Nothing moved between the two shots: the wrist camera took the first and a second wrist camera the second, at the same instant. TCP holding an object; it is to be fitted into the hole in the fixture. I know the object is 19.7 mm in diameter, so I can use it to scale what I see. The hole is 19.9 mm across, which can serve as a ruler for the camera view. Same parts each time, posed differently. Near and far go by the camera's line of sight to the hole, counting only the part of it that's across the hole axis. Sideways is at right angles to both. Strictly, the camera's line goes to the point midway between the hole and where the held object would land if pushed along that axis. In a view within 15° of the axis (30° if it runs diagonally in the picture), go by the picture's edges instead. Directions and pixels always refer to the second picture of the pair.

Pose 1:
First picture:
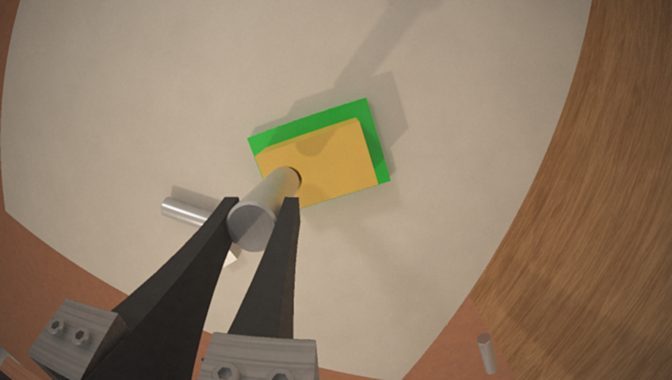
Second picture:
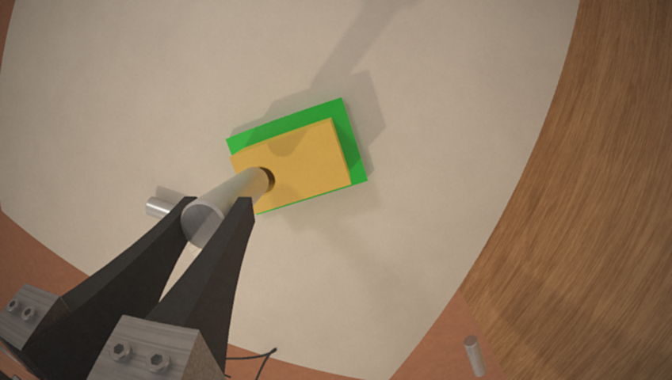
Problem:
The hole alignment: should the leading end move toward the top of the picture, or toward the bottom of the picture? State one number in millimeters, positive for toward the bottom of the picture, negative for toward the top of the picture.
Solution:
+7

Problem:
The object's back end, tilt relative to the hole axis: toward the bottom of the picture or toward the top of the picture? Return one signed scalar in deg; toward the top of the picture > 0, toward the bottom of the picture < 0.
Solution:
+6

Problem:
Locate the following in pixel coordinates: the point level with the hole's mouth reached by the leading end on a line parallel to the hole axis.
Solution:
(262, 172)

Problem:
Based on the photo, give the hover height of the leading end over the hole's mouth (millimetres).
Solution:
24

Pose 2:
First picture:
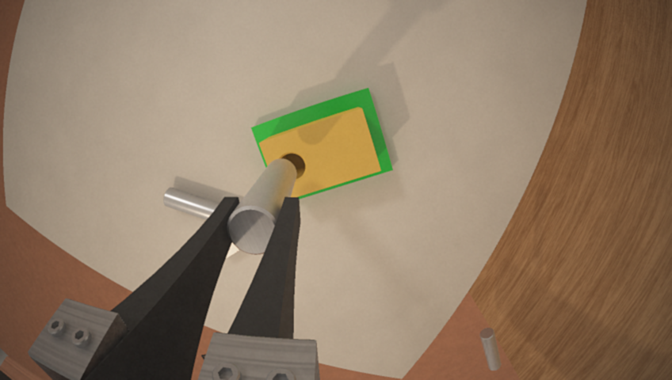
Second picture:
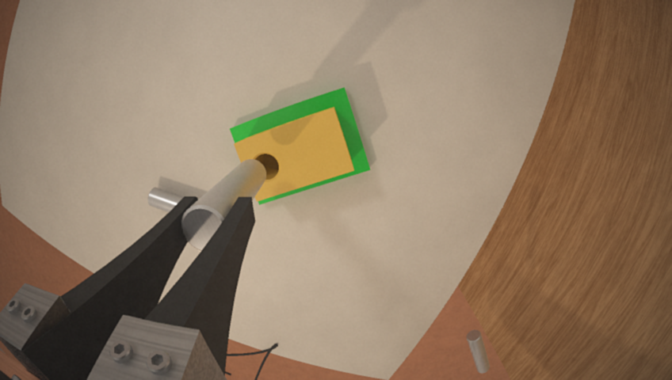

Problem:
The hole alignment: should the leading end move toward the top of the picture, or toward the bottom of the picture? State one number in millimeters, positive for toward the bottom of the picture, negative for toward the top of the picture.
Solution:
+2

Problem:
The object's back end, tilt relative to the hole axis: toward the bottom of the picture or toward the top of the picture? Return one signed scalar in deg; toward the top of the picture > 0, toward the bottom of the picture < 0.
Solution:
0

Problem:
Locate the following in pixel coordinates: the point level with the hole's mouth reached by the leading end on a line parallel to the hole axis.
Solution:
(262, 164)

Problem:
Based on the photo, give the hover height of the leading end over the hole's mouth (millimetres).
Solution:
28

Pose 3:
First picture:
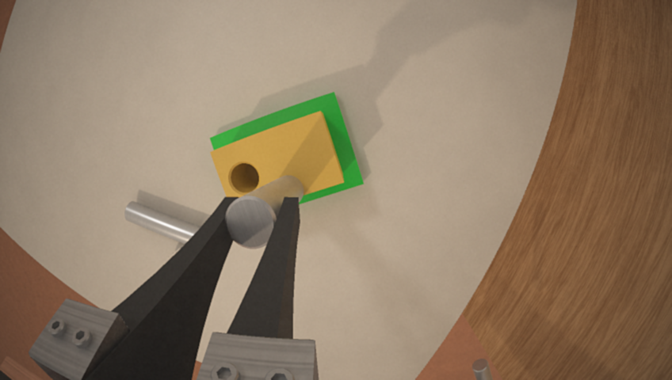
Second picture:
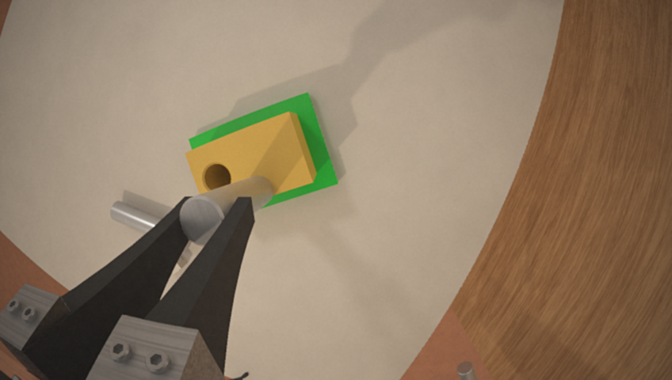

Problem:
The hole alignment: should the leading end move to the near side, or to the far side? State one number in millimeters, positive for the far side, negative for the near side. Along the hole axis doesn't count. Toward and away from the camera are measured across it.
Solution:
+22

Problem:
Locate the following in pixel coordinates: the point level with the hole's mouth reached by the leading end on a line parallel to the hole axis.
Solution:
(259, 190)

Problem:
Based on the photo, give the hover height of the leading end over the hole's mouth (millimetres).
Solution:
1

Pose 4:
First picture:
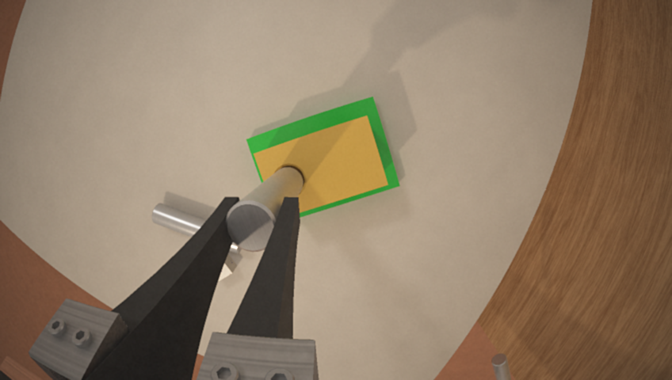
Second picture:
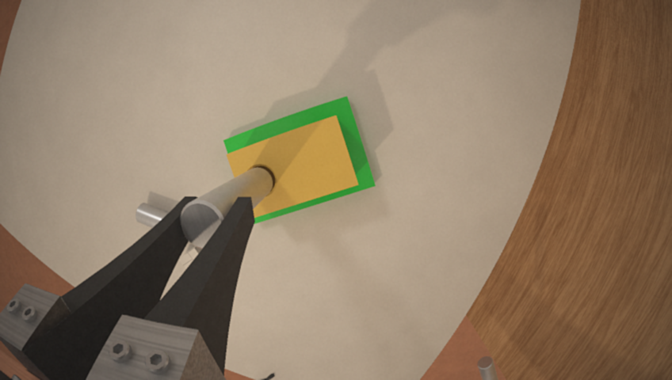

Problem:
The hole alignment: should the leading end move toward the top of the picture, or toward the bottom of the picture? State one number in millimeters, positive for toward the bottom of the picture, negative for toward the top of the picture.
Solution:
0

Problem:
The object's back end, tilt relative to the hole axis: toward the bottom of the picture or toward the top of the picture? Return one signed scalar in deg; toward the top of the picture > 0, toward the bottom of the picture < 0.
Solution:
0

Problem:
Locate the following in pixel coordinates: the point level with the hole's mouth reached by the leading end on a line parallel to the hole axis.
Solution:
(260, 180)

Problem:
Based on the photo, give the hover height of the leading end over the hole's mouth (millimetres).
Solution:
6

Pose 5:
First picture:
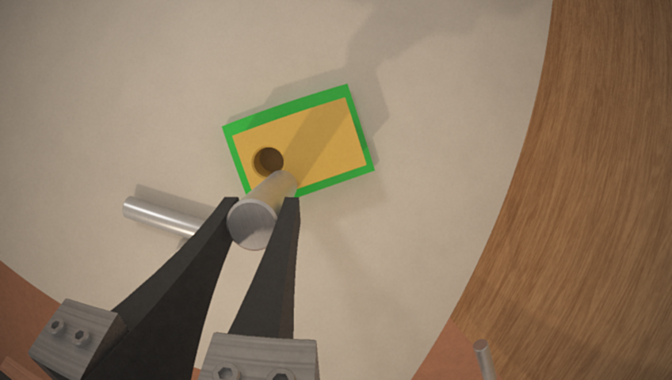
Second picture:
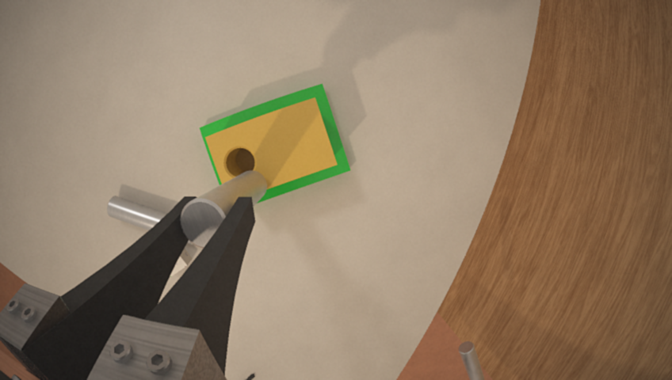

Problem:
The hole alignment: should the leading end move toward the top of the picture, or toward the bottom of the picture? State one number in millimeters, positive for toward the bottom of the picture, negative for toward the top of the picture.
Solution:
-14

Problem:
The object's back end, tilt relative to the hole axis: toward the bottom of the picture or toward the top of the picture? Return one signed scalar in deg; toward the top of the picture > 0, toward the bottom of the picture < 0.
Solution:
0

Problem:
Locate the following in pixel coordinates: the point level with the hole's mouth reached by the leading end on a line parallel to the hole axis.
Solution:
(253, 184)

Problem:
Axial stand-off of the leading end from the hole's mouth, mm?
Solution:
Hard to tell at this size: probably 2 to 23 mm. A closer look would help.
